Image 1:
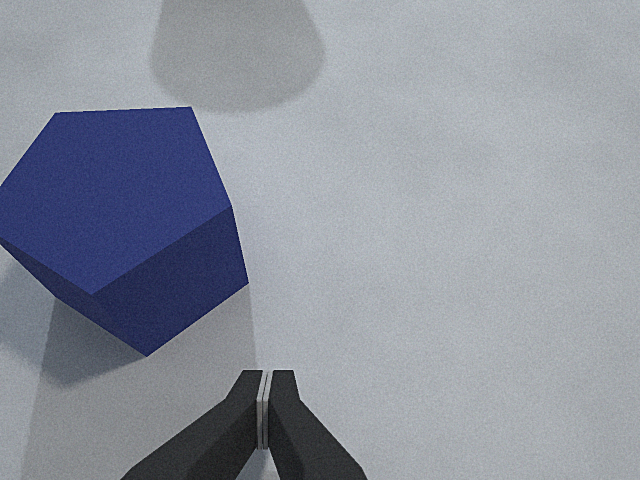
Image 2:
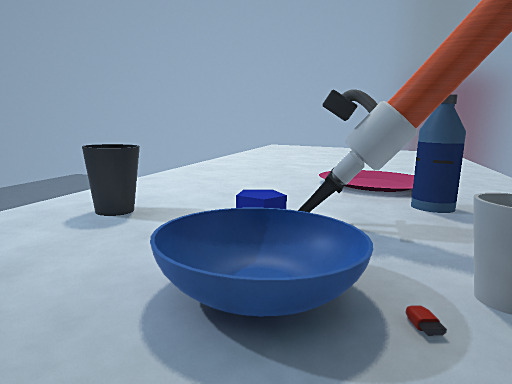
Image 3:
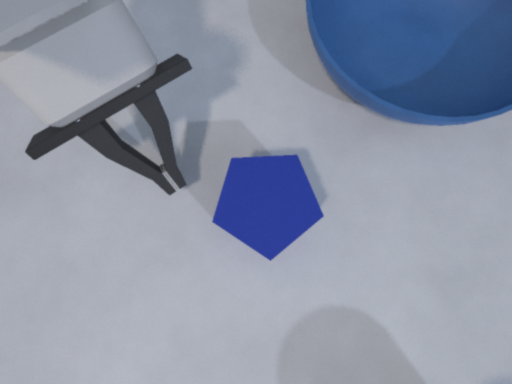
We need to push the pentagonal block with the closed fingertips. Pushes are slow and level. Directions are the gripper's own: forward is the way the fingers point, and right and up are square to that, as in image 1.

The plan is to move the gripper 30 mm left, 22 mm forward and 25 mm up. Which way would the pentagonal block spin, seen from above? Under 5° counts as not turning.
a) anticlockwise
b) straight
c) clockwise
b

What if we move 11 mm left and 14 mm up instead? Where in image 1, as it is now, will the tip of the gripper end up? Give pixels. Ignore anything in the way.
(224, 342)

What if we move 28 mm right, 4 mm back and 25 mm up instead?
(376, 304)
